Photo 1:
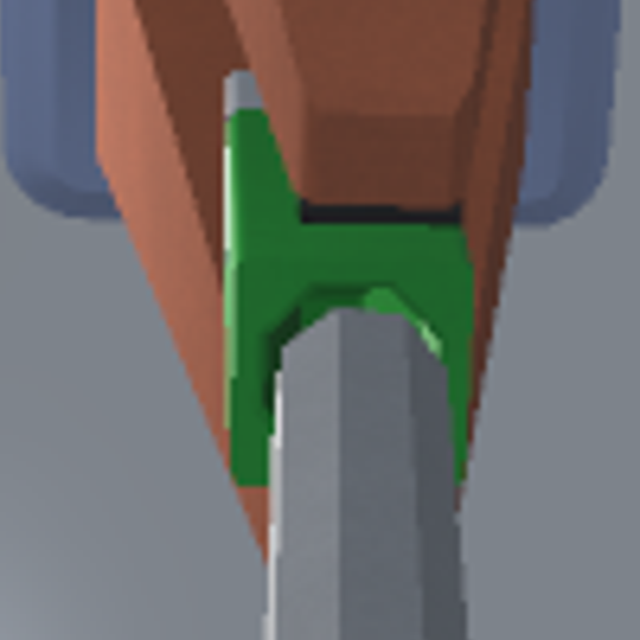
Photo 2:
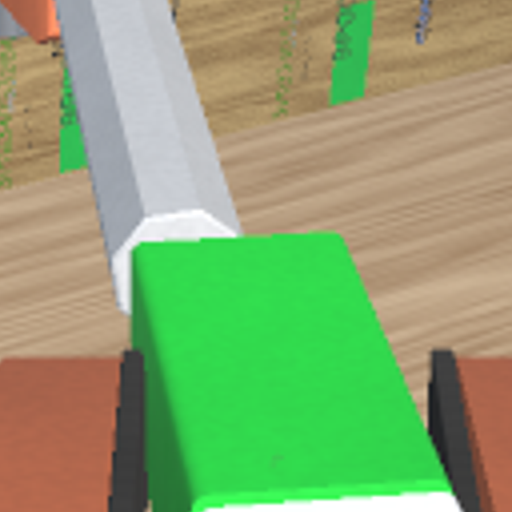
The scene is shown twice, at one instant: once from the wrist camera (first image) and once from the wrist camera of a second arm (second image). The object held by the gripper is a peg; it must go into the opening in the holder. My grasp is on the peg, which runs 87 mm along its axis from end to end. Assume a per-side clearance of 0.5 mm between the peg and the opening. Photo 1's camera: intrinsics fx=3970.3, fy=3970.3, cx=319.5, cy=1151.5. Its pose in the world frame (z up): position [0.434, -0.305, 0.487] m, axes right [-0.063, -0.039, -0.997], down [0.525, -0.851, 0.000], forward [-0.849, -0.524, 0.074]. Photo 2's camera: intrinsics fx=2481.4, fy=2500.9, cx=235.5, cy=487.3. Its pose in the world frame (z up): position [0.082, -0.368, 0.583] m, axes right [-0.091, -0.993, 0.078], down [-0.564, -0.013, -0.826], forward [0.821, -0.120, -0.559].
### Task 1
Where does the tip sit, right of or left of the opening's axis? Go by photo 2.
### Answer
Left

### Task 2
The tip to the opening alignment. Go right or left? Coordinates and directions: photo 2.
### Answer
Right

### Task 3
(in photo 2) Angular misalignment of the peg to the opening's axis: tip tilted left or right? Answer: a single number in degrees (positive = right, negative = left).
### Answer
0

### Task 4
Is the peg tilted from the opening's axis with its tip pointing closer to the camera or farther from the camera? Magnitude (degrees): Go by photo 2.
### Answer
2° farther

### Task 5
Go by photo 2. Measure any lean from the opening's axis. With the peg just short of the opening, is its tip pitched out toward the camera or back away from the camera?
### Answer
Back away from the camera
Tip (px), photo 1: [360, 388]
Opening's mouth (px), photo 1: [351, 375]
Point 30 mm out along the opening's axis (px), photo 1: [372, 564]
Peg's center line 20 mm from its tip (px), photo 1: [362, 516]
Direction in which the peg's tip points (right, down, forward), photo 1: [0.00, -0.49, 0.87]
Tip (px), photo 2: [181, 276]
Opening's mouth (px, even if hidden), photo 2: [237, 336]
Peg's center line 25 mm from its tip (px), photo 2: [142, 130]
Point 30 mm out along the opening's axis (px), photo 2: [182, 160]
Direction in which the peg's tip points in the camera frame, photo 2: [0.14, 0.51, -0.85]
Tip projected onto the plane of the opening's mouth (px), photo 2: [199, 339]
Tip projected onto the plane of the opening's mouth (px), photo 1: [353, 334]

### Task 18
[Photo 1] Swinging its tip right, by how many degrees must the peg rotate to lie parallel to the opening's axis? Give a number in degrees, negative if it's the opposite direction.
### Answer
-2

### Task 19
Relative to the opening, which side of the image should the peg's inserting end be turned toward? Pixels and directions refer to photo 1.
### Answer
Left

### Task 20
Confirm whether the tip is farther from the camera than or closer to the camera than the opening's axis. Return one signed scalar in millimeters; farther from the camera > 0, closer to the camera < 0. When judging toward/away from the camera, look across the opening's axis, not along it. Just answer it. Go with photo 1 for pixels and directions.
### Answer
-2

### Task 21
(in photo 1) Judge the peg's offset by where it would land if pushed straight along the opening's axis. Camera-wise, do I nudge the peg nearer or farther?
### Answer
farther
